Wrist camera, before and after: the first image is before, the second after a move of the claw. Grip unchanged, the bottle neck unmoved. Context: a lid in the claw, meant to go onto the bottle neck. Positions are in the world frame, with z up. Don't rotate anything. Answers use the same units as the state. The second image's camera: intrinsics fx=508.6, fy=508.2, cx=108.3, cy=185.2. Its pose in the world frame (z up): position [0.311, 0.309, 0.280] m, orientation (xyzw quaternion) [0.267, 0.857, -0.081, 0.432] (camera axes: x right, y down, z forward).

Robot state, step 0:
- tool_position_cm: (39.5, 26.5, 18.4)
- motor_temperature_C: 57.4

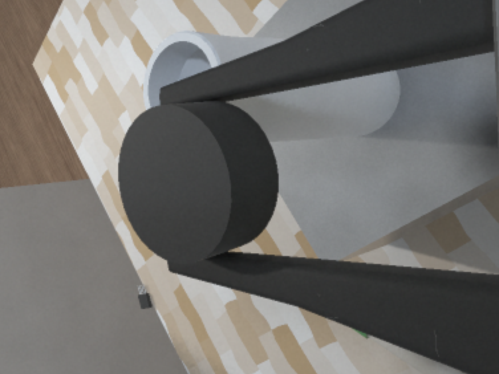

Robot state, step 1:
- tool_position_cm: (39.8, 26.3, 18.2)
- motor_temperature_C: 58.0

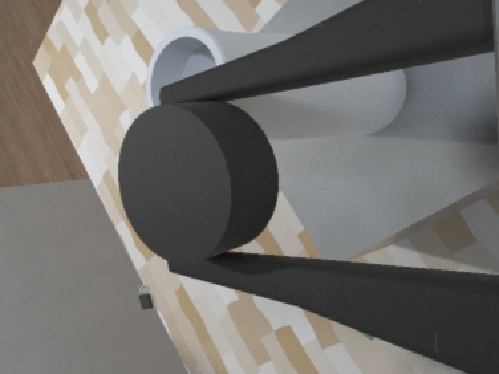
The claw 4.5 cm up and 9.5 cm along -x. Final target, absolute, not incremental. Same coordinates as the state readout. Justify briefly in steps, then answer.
Now at (39.8, 26.3, 18.2)
Move by (-9.5, 0.0, 4.5)
x: 39.8 - 9.5 = 30.3
y: 26.3 + 0.0 = 26.3
z: 18.2 + 4.5 = 22.7
So: (30.3, 26.3, 22.7)

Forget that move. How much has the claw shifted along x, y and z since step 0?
(0.3, -0.2, -0.2)
